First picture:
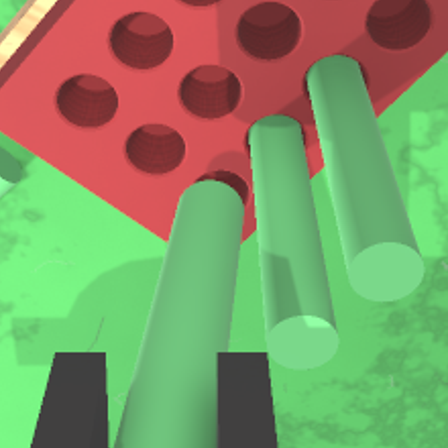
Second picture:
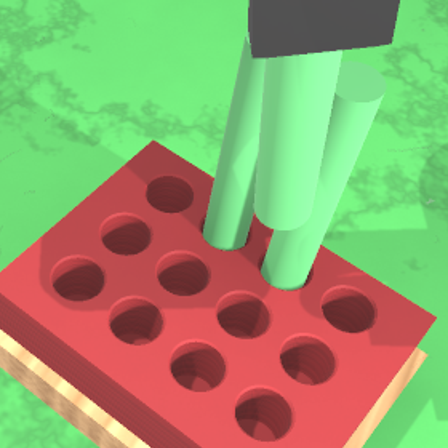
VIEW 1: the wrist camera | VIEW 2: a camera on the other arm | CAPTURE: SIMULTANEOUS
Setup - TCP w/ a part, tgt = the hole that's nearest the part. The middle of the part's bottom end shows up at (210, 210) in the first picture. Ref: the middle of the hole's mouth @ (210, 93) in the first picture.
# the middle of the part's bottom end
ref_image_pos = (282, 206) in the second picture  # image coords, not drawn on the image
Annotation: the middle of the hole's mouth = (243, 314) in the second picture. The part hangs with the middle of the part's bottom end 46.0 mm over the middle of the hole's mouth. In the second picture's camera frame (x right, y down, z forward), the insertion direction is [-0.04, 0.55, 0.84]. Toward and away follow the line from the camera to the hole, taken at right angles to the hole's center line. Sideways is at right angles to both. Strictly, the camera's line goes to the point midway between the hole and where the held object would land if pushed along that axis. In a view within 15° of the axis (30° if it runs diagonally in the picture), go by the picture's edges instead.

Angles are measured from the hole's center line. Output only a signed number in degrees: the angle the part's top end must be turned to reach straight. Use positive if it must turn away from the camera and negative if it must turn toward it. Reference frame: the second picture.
8
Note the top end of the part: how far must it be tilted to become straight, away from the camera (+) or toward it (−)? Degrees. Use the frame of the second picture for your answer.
8°
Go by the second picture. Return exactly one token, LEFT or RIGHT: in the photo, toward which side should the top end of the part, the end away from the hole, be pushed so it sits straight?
RIGHT
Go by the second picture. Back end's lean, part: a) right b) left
b
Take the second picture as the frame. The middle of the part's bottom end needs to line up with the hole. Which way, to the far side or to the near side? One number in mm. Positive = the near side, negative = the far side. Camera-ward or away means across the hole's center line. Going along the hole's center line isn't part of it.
0.0
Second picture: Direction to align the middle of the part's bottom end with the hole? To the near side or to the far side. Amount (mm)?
0.0 mm
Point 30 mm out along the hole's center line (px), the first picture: (211, 162)
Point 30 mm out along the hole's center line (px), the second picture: (265, 248)
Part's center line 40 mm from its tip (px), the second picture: (299, 81)
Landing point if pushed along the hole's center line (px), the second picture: (246, 315)
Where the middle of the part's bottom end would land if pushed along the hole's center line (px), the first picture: (209, 96)
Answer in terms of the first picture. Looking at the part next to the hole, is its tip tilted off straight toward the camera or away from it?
Its tip is tilted off away from the camera.
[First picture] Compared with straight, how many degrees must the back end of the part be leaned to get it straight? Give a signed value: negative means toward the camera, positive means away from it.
+9°
